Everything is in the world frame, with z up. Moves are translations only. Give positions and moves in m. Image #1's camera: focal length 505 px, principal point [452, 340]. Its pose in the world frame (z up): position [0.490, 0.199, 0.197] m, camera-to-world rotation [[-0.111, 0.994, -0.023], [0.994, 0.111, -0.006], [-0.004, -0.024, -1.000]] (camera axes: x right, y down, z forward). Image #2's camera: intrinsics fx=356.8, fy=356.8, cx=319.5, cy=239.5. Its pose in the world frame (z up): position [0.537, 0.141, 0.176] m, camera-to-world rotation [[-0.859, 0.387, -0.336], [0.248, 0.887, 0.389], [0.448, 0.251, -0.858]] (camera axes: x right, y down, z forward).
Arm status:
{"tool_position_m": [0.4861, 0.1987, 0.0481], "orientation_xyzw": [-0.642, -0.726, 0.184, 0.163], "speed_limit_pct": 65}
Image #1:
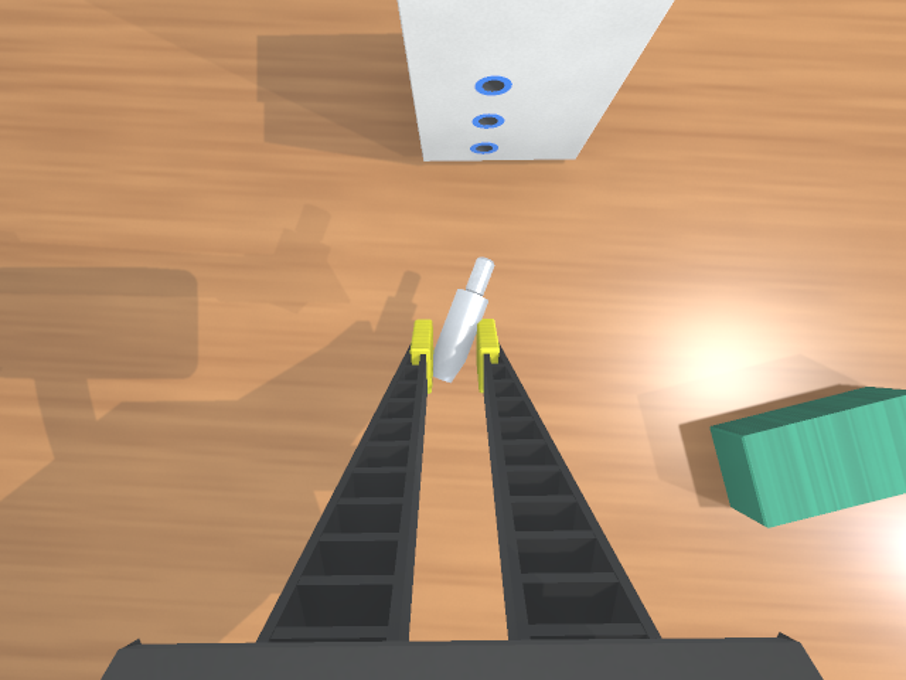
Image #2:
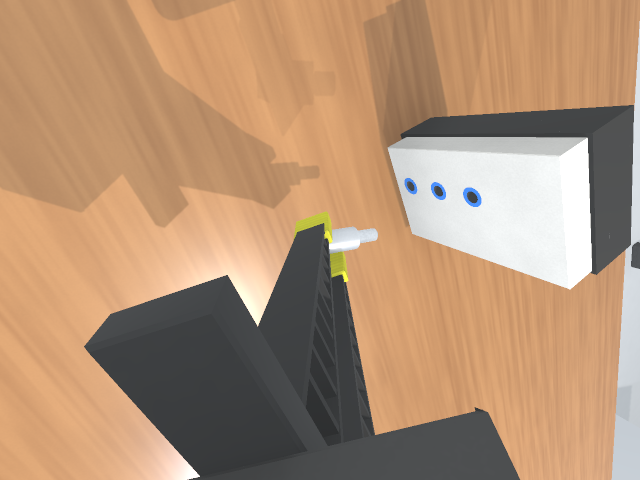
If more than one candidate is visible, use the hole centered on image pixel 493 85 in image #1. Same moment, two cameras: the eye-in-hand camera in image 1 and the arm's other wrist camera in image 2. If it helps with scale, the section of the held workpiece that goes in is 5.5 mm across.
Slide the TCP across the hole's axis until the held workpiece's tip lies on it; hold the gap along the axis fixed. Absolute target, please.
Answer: [0.4859, 0.2000, 0.0633]
